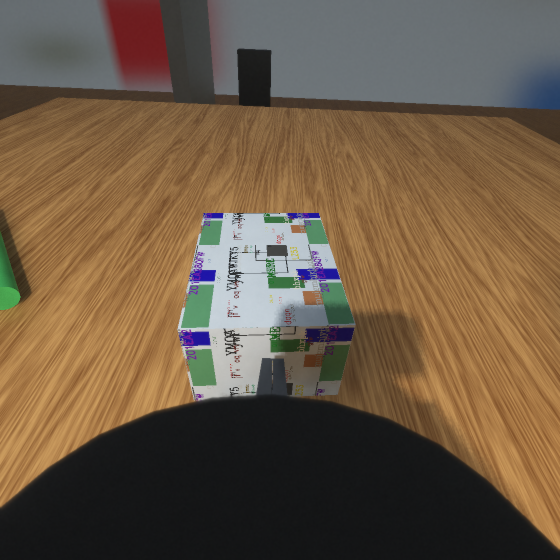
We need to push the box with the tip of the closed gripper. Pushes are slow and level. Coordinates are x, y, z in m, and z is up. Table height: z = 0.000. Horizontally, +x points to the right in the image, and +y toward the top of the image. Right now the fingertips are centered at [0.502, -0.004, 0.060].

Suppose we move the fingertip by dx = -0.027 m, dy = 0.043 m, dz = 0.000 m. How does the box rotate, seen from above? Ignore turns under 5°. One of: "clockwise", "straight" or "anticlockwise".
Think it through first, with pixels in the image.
The push goes from [272, 379] to [226, 312].
In the image, it goes mostly up.
The center of mass is at [264, 295]. Projected to the push's height, it's at [264, 265].
The push's line passes left of the center of mass.
Pushing up, left of the center of mass, turns it clockwise.
Answer: clockwise
